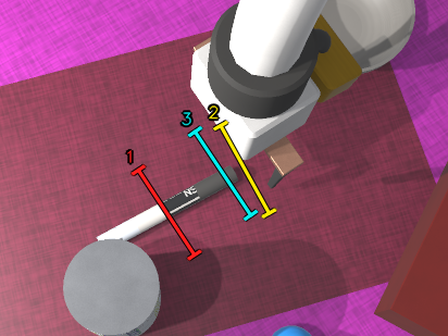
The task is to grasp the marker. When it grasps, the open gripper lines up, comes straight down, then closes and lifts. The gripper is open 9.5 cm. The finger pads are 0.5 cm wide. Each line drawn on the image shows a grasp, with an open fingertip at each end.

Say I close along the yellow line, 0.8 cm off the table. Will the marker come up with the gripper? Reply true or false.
false
